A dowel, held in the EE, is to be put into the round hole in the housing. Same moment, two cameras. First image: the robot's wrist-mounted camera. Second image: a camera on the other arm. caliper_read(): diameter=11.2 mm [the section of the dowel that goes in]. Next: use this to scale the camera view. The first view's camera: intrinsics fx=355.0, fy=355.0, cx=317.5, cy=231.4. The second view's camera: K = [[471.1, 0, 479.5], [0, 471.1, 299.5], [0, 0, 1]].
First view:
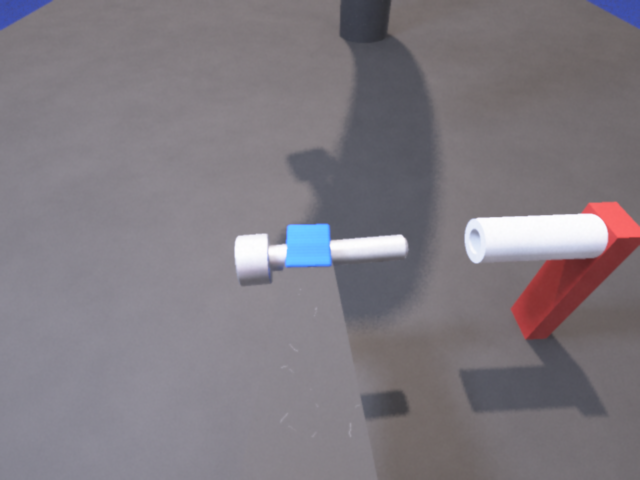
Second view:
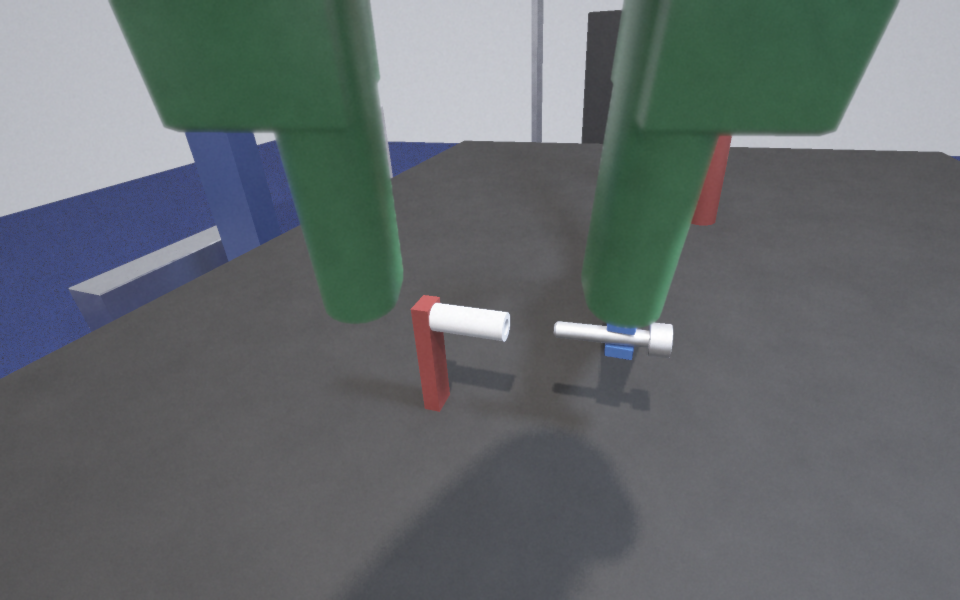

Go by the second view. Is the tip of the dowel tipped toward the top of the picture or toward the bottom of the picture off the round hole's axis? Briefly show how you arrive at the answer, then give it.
Tip at (554,329)
50 mm back along its center line: (631,337)
If it were straight, that would be at (631,339)
The difference has a component of 2.6 px toward the top of the picture
At about 1.55 px/mm, that's 2.6 / 1.55 = 1.7 mm
Its tail end leans asin(1.7 / 50) = 2° that way, so its tip points toward the bottom of the picture
Final answer: down

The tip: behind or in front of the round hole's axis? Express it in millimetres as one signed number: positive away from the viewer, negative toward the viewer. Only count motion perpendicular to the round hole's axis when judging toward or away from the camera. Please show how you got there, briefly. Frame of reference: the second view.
The second view: tip at (554,329), round hole at (506,327)
The first view: tip at (405,247), round hole at (474,240)
Let g be the gap along the axis, d the offset away from the second view's camera, and s the offset downward in the second view
s ≈ -3.1 mm
In the second view it looks 32.6 mm out along the axis: 0.97 g + 0.25 d = 32.6
In the first view it looks 1.5 mm across the axis (down is positive): 0.99 d + 0.12 s = 1.5
Solving: g = 33.1 mm, d = 1.9 mm
Final answer: +1.9

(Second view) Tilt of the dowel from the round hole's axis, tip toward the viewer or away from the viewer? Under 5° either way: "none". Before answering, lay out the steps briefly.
If it were straight, the dowel would be seen about 81° from end-on
It's seen about 84° from end-on
Its tail end leans 84 - 81 = 3° away from the viewer, so its tip points toward the viewer
Final answer: none
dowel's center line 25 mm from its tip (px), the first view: (350,251)
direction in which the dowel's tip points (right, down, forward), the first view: [0.99, -0.08, 0.07]
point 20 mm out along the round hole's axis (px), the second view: (534,331)
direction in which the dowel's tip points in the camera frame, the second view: [-0.96, -0.09, 0.26]
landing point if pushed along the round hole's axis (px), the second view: (507,322)
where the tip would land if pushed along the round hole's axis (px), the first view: (478,244)
